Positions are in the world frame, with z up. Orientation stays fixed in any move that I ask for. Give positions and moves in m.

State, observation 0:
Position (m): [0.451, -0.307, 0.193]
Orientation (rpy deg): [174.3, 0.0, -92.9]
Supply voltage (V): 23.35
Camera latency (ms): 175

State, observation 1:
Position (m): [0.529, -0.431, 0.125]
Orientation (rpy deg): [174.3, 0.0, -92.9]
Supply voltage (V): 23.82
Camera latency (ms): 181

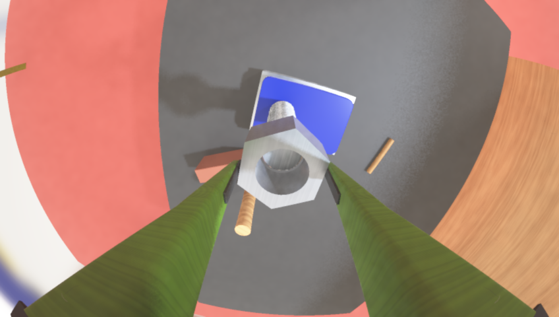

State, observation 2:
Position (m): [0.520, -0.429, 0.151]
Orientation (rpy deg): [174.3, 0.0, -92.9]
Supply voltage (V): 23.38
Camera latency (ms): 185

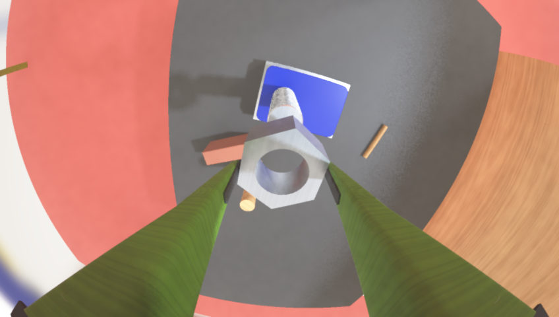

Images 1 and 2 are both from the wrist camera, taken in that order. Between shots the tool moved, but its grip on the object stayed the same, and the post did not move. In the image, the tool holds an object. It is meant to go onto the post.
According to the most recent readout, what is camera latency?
185 ms
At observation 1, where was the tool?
[0.529, -0.431, 0.125]
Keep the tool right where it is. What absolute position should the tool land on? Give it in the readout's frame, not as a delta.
[0.520, -0.429, 0.151]
